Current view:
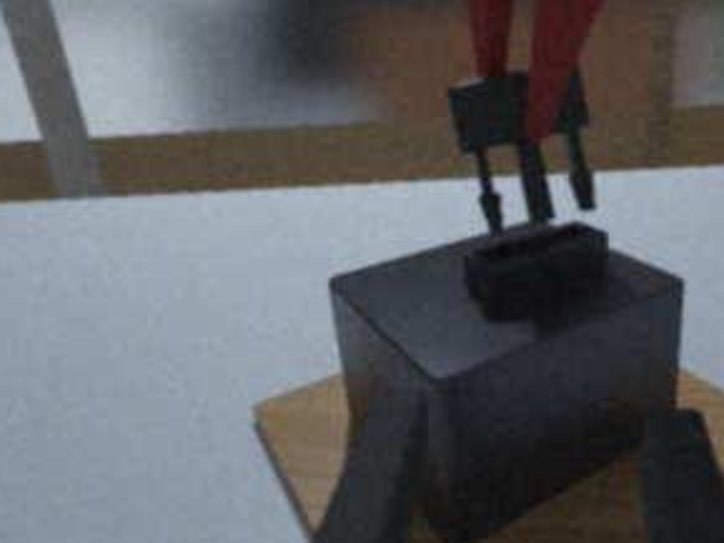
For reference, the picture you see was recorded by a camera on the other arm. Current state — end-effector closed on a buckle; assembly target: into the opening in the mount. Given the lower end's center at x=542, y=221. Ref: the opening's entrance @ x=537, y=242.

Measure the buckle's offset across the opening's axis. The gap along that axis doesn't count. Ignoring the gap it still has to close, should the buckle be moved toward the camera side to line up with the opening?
Yes
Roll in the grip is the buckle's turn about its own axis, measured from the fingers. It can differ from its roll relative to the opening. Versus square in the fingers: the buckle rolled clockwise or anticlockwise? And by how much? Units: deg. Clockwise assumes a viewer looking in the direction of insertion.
clockwise, 25.1 degrees
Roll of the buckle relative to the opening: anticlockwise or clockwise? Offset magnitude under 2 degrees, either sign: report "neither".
clockwise
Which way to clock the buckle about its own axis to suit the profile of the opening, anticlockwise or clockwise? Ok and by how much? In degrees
anticlockwise, 25.3 degrees
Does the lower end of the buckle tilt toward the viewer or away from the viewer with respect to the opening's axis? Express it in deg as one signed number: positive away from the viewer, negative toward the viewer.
-14.2
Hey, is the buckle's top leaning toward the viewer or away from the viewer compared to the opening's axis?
away
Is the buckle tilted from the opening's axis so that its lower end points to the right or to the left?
right
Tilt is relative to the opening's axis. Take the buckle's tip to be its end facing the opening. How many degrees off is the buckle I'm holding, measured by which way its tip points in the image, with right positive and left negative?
11.0°
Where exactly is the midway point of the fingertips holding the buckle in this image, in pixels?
x=512, y=126
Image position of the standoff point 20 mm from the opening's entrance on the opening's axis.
x=535, y=170
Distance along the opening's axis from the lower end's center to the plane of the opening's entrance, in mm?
3.2 mm
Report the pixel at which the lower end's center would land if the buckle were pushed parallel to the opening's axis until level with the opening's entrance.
x=542, y=231
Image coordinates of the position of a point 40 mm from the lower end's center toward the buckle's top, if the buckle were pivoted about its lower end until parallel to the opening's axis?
x=539, y=75
